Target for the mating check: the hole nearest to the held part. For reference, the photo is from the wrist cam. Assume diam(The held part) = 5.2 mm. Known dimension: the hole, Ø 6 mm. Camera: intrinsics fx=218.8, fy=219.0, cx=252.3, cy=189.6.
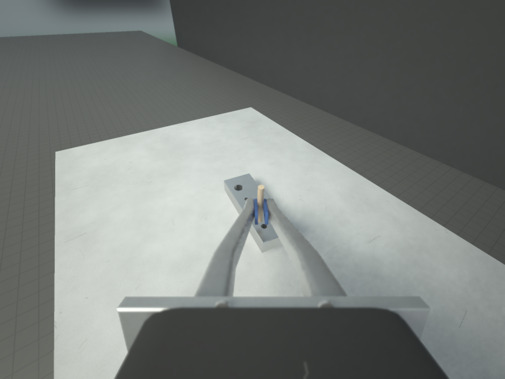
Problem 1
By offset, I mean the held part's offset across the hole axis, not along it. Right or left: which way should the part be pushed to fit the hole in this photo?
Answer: It should be pushed to the right.
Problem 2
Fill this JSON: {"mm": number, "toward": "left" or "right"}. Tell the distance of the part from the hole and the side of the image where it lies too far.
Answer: {"mm": 4.7, "toward": "left"}
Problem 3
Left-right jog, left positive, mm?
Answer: -4.7 mm
